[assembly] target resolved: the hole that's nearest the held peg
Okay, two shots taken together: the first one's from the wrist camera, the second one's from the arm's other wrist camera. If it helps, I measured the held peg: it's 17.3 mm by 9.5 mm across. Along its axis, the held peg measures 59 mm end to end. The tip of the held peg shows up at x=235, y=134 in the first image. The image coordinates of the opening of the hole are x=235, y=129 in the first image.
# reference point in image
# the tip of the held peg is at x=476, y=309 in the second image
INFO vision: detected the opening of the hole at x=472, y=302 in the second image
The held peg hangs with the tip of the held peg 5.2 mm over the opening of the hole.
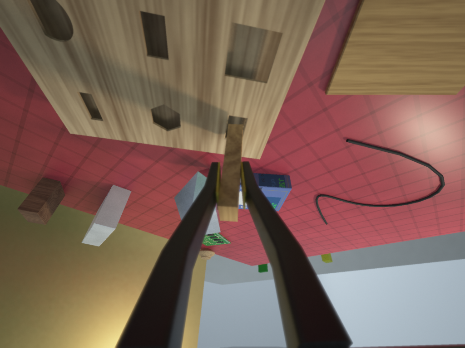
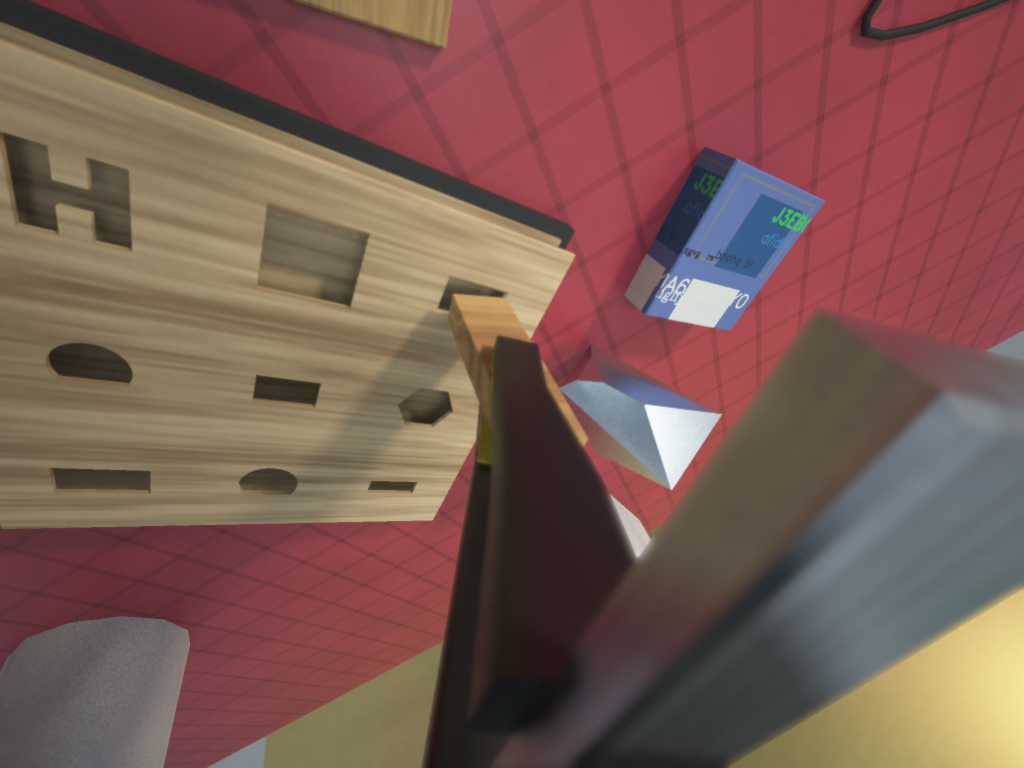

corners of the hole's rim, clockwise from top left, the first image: x=228, y=116, x=246, y=118, x=240, y=140, x=224, y=138
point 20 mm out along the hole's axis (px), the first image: x=234, y=149
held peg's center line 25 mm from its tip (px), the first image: x=233, y=162
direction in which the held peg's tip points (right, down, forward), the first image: [0.07, -0.81, 0.59]
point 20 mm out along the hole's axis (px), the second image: x=488, y=336
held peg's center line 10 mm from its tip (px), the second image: x=485, y=327
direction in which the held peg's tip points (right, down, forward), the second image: [-0.32, -0.67, 0.67]
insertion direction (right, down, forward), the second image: [-0.30, -0.64, 0.71]
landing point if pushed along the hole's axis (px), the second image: x=472, y=300
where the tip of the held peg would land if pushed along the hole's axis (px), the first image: x=235, y=129
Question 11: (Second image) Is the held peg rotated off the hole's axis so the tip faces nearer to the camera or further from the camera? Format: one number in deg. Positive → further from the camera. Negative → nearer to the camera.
-3
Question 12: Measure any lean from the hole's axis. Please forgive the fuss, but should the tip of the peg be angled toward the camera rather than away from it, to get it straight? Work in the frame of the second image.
No
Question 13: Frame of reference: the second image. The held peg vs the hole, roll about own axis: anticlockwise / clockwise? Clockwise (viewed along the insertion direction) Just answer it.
anticlockwise
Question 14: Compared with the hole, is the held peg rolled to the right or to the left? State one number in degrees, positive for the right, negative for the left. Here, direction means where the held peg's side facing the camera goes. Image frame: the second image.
-10
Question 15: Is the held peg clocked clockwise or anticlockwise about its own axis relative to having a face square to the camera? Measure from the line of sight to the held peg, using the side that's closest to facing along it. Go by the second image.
clockwise
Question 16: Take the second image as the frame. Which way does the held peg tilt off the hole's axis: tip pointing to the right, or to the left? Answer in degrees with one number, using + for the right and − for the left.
0
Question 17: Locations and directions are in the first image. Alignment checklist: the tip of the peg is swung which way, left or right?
right
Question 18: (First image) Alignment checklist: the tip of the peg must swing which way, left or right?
left
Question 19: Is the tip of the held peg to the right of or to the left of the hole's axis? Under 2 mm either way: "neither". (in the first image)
neither
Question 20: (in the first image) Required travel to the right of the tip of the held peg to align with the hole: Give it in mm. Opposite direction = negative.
-1
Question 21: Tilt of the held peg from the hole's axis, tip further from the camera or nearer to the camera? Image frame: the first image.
nearer
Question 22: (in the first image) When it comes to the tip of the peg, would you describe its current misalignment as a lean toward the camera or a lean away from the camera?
Toward
